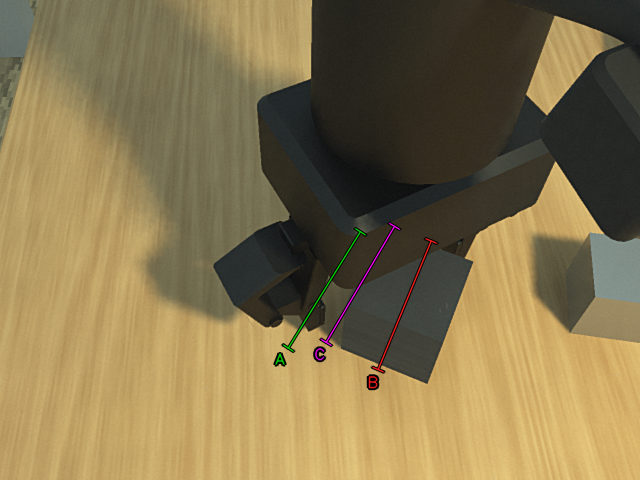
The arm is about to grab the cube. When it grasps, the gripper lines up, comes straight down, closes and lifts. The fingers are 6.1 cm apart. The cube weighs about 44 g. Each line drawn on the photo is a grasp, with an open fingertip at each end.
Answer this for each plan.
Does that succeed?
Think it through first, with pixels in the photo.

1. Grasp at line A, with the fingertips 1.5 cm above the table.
Open fingertips: [288, 348] and [360, 231]
Way in: clear.
Between the pads: nothing. They close 0.4 cm to the side of it.
Answer: No
